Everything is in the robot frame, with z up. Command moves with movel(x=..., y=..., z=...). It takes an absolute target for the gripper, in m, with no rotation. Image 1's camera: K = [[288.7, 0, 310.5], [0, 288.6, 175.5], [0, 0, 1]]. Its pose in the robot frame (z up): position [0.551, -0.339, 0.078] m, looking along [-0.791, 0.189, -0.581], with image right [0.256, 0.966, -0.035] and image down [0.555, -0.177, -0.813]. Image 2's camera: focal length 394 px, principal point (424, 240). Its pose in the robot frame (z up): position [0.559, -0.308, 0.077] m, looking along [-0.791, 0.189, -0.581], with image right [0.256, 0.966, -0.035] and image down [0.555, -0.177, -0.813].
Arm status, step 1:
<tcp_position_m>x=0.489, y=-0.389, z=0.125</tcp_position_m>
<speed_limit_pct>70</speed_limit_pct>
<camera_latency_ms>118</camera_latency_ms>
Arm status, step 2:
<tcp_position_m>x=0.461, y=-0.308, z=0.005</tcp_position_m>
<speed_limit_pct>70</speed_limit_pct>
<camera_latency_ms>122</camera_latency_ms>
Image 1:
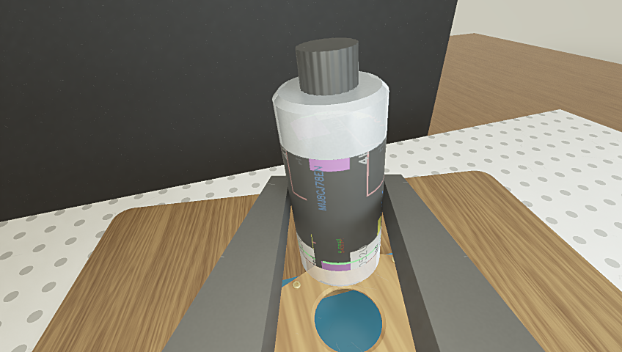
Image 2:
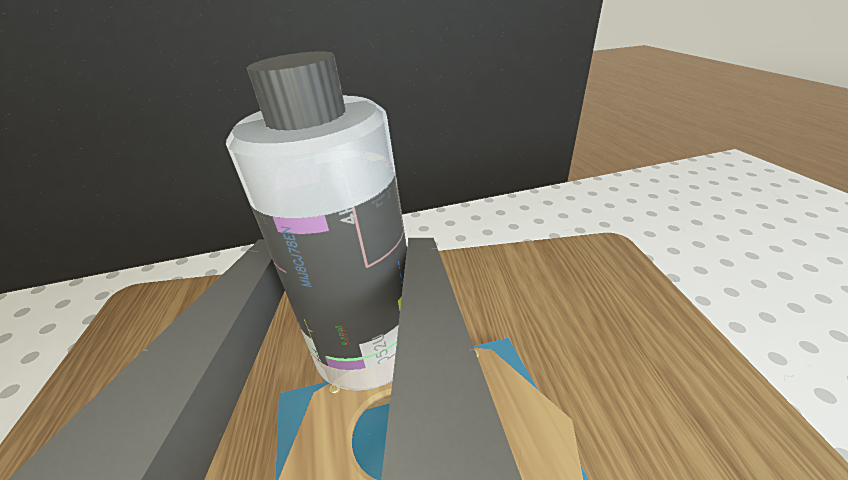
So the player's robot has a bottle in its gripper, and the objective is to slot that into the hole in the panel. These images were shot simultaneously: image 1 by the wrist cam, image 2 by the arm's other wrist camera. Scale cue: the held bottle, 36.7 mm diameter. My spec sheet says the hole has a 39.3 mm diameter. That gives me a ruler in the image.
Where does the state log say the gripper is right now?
x=0.461, y=-0.308, z=0.005
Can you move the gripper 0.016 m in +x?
movel(x=0.477, y=-0.308, z=0.005)
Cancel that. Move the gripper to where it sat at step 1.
movel(x=0.489, y=-0.389, z=0.125)
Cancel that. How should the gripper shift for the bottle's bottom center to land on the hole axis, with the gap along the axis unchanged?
movel(x=0.463, y=-0.302, z=0.005)
